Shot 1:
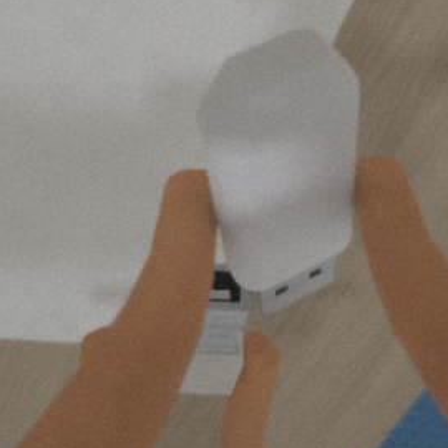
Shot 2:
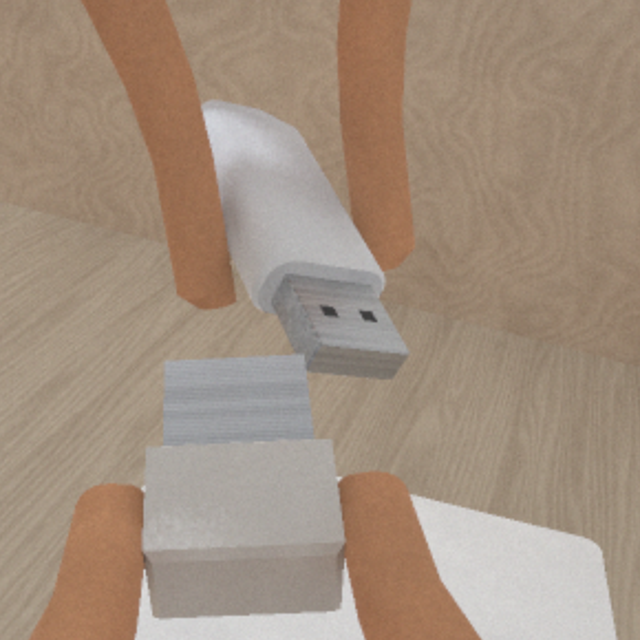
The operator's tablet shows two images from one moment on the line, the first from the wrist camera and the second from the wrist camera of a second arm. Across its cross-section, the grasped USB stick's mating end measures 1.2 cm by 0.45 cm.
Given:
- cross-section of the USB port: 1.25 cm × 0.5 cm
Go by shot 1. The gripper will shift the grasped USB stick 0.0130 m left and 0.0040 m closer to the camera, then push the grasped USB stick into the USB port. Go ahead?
No. Tilt the grasped USB stick's tail end 13 degrees right and 8 degrees farther from the camera, pivoting on its tip. Twist it 25 degrees clockwise, as seen from its tail end. Then make that move, and push it straight in.
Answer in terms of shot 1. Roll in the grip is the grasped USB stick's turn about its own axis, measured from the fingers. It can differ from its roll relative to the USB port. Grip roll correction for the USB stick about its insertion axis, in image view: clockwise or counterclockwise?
clockwise
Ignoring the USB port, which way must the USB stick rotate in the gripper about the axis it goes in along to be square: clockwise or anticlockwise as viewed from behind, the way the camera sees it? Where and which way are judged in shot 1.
clockwise
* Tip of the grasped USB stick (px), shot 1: (291, 286)
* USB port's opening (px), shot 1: (197, 284)
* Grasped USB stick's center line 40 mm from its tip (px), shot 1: (279, 119)
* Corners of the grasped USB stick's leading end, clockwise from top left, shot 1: (248, 292), (320, 256), (335, 280), (262, 318)
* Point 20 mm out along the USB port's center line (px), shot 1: (218, 205)
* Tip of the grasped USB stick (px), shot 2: (357, 363)
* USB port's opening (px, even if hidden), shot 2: (235, 382)
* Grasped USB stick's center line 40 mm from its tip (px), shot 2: (250, 158)
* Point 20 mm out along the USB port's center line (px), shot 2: (230, 269)
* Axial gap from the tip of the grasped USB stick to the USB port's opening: 0.0017 m
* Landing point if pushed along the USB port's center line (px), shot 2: (359, 373)
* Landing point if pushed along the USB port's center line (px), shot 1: (289, 292)
